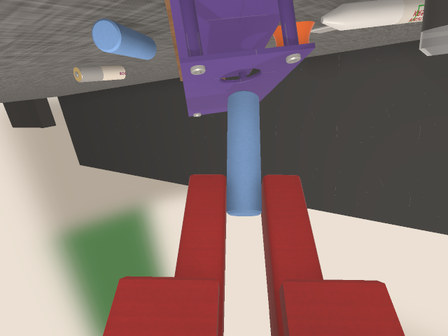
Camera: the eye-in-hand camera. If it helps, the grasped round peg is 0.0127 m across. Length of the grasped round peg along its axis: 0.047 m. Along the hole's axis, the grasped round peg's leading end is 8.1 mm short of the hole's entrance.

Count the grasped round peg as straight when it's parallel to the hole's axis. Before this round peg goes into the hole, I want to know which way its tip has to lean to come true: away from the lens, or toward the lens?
Toward the lens

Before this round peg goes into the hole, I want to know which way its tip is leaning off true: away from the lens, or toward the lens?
Away from the lens

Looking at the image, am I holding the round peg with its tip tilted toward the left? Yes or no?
No

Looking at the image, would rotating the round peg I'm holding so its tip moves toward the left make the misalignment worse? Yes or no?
No

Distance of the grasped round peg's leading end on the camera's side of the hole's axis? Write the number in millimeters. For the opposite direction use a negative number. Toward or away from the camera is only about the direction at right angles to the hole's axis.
-1.7

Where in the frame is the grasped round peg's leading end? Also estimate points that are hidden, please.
(243, 98)

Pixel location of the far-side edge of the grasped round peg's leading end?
(243, 105)

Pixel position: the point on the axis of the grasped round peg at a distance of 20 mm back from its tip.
(243, 144)

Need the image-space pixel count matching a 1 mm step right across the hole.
2.5

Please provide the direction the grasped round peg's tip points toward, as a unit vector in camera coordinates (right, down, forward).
[0.01, -0.96, 0.28]

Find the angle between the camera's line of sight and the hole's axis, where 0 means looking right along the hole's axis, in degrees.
73.3

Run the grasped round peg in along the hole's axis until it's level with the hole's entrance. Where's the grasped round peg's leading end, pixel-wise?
(240, 78)

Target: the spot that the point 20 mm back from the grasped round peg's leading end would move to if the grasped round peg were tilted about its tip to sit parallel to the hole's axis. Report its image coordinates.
(250, 147)
